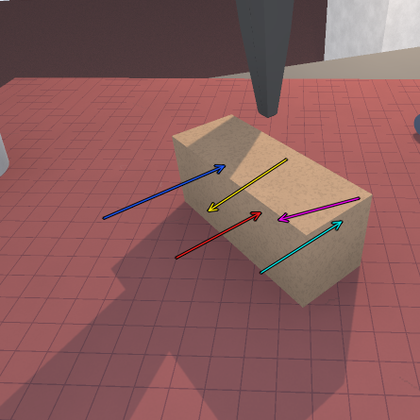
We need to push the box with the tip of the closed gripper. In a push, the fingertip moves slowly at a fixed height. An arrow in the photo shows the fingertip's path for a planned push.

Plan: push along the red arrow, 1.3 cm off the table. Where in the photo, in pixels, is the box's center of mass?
(262, 198)

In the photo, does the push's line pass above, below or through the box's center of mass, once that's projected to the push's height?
Through it

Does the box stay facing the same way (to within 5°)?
Yes.
